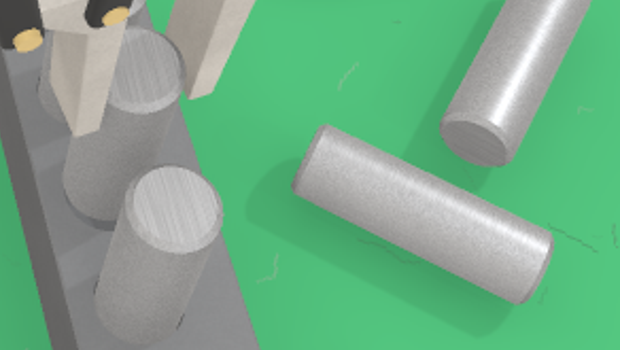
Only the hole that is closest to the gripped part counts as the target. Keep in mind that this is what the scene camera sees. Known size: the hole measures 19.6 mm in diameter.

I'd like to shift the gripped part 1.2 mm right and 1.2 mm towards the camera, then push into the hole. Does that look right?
Not yet. Swing the gripped part's top 6° away from the camera, pivoting on its lower end. Then make that move, and push it straight in.
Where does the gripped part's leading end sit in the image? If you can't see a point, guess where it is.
[104, 182]
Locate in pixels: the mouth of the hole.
[107, 191]
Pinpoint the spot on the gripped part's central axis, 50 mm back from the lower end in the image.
[132, 84]
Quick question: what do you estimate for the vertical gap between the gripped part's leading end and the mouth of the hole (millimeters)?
0.9 mm
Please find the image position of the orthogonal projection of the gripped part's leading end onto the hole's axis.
[108, 189]
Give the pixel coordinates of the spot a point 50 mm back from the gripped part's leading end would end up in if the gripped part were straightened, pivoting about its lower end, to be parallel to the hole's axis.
[138, 64]
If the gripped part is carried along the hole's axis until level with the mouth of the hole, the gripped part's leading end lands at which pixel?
[103, 184]
